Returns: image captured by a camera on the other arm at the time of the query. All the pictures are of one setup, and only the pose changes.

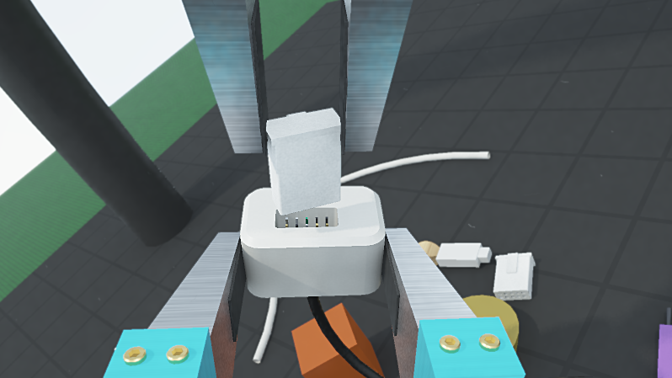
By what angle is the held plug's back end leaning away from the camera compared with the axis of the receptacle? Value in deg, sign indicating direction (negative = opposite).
-0.2
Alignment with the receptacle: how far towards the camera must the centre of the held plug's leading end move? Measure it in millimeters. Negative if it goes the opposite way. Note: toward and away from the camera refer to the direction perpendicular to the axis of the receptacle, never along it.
-2
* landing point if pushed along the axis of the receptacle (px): (307, 221)

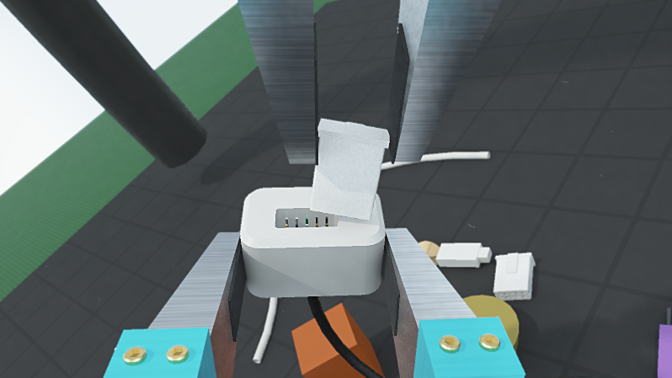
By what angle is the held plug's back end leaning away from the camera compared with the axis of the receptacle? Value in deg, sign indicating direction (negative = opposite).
10.4
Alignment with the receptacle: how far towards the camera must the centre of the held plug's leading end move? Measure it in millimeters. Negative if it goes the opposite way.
1
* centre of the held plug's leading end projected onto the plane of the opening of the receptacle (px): (341, 215)

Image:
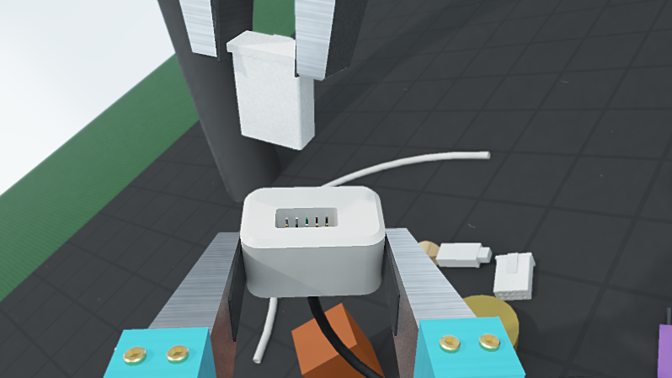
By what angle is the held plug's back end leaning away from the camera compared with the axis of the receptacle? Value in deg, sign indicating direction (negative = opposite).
0.0
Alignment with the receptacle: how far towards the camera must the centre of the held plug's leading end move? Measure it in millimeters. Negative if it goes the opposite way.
2
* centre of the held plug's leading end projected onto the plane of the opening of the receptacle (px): (283, 213)

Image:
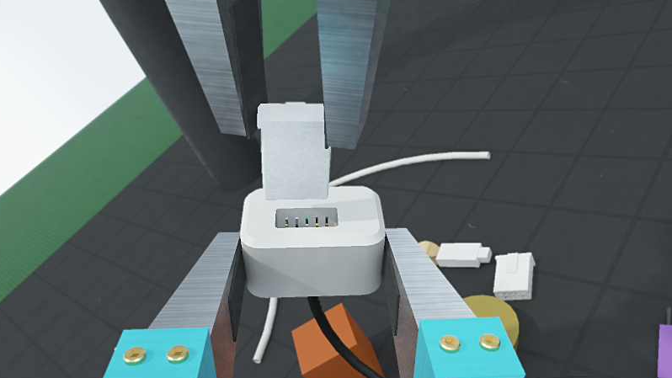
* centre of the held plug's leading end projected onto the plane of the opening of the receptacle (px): (296, 217)

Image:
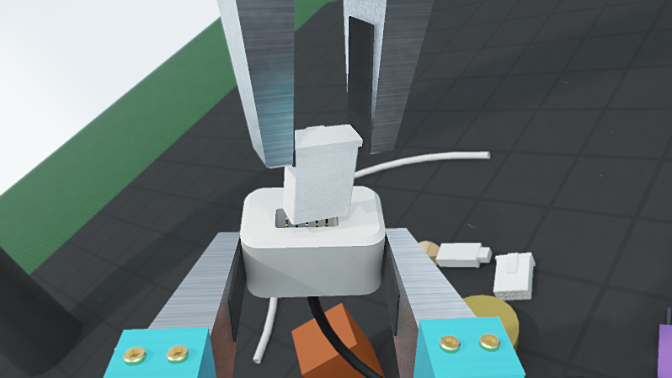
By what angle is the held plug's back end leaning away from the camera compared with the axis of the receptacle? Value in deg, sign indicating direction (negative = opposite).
3.2
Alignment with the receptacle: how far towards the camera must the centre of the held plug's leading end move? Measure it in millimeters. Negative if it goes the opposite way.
-1
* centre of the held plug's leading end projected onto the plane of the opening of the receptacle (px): (316, 219)

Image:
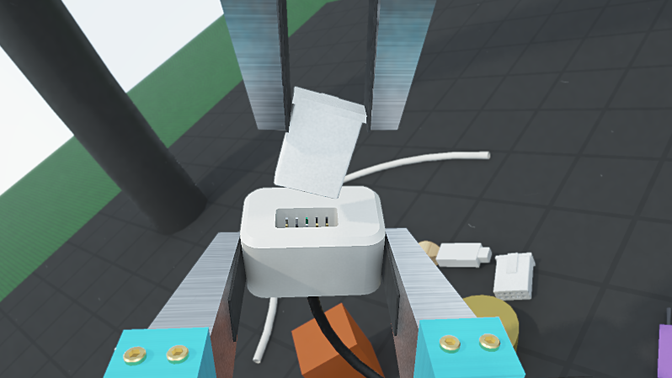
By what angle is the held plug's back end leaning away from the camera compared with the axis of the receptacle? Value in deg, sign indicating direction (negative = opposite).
12.0
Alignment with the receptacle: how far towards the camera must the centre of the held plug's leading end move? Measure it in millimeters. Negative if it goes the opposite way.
-2
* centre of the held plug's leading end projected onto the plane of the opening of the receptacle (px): (307, 221)

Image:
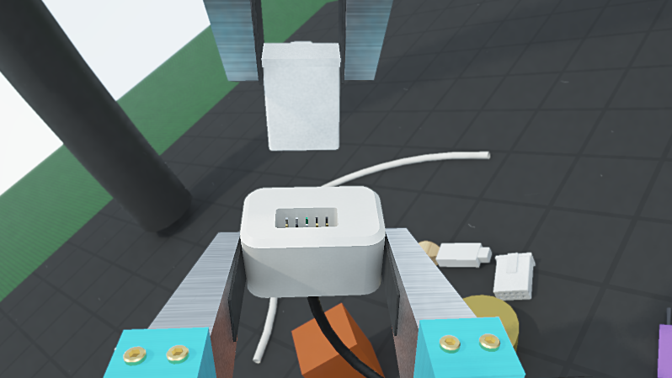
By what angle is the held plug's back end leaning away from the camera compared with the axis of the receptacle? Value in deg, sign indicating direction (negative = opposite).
0.0
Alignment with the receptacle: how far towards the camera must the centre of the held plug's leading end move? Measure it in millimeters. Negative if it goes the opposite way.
0
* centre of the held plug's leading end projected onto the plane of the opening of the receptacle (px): (306, 217)

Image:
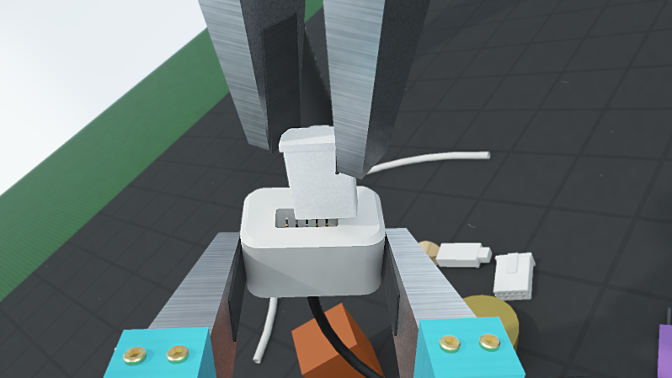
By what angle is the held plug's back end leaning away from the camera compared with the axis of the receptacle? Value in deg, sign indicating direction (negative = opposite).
3.2
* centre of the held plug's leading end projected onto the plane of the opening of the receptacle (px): (327, 217)
